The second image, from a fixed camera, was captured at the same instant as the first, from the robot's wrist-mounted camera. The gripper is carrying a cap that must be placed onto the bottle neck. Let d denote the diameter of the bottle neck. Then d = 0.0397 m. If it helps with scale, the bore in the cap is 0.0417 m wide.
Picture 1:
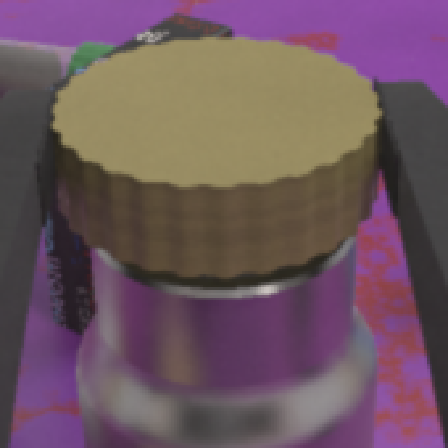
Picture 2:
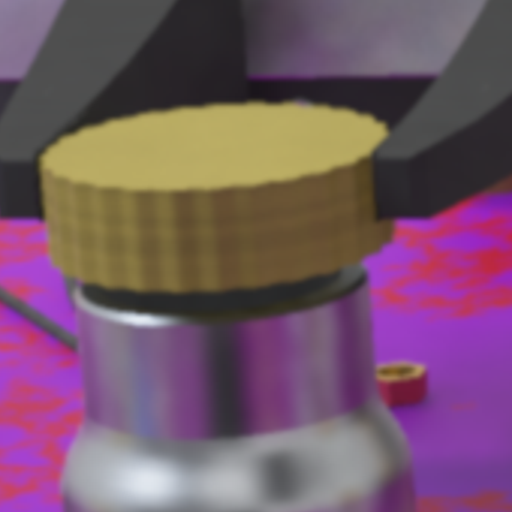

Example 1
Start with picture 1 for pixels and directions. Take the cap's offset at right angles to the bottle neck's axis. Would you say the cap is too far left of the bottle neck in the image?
Yes
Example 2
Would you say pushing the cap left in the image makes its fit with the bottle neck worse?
Yes
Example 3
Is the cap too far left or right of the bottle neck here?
left
